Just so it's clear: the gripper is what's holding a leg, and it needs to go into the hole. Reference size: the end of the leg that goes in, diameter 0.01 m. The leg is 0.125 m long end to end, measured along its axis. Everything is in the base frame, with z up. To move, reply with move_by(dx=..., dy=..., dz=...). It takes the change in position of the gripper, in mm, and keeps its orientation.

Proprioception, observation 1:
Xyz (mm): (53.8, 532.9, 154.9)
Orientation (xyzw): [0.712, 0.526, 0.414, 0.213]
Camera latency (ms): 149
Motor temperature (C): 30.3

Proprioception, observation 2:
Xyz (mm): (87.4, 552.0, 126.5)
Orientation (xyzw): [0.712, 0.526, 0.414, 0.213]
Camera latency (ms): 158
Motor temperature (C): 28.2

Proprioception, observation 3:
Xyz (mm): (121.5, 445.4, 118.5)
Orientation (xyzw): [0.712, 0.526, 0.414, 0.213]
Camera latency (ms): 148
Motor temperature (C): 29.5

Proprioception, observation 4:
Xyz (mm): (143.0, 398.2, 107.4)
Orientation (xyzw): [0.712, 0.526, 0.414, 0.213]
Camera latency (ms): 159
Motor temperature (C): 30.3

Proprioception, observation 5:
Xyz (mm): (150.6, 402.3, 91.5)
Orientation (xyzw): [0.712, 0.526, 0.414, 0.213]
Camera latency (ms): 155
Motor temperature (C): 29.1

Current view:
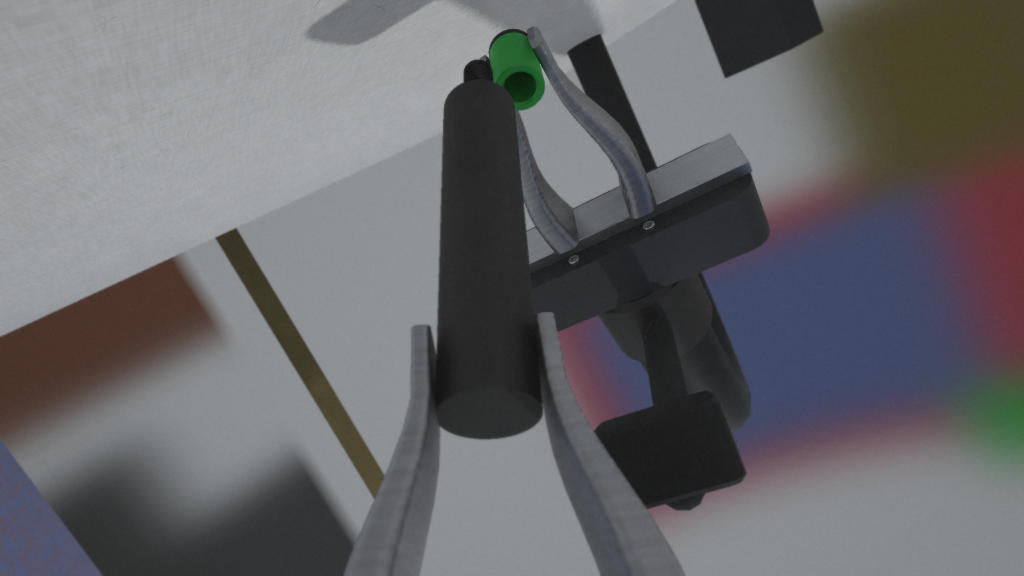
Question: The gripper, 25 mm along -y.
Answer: move_by(dx=0.0, dy=-25.0, dz=0.0)
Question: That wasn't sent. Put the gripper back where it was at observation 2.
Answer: move_by(dx=-63.2, dy=149.7, dz=35.0)
